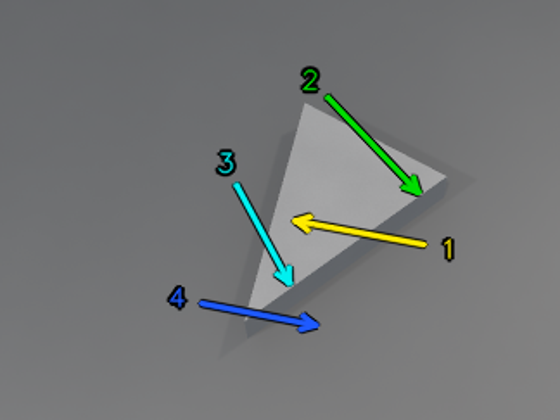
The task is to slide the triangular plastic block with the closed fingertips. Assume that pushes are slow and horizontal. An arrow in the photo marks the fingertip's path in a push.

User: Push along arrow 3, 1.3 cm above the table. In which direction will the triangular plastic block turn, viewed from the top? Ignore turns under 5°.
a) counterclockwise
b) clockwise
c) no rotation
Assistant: a
